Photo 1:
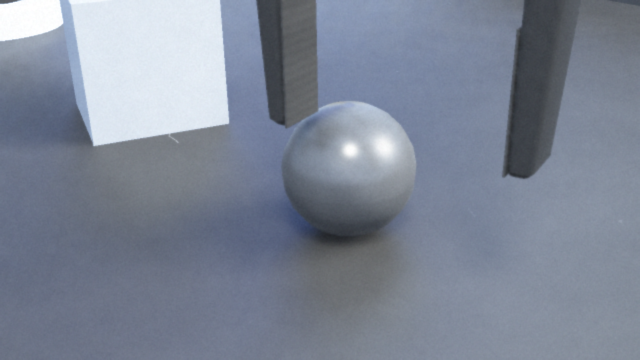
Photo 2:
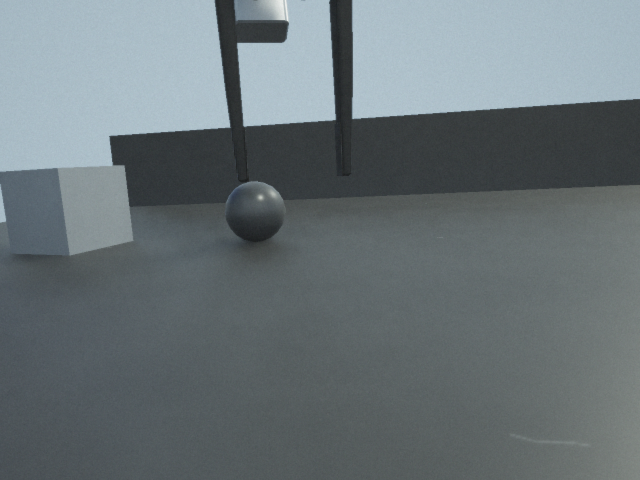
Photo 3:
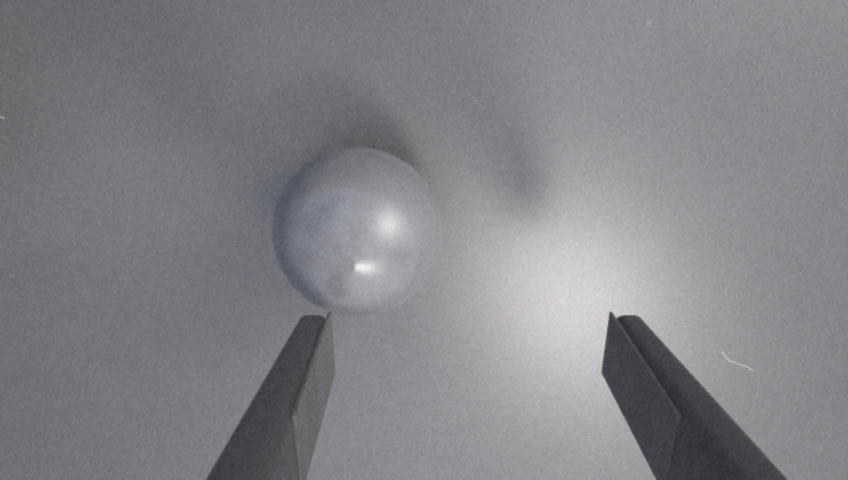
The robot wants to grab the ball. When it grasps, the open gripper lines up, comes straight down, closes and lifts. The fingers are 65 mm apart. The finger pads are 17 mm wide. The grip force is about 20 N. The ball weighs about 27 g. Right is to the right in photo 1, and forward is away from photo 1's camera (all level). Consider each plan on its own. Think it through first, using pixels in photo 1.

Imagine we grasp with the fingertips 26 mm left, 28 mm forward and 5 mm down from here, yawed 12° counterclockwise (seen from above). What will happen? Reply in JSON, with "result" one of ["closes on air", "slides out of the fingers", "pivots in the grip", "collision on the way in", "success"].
Open fingertips: (215, 111) and (407, 135)
Their height above the table: 40 mm
Way in: clear.
The fingers overlap it by 4 mm from their tips.
They meet a corner or a slope.
That's too steep for friction to hold.
Answer: {"result": "slides out of the fingers"}

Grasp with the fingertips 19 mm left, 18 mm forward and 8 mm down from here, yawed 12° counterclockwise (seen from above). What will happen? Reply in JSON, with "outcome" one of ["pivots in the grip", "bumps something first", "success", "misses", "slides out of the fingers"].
Open fingertips: (236, 132) and (436, 158)
Their height above the table: 37 mm
Way in: clear.
The fingers overlap it by 7 mm from their tips.
They meet a corner or a slope.
That's too steep for friction to hold.
Answer: {"outcome": "slides out of the fingers"}

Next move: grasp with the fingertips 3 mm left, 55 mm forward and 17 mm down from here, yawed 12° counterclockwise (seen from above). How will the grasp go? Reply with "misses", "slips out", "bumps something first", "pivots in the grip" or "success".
Open fingertips: (290, 115) and (466, 135)
Their height above the table: 29 mm
Way in: clear.
The fingers overlap it by 8 mm from their tips.
They meet a corner or a slope.
That's too steep for friction to hold.
Answer: slips out
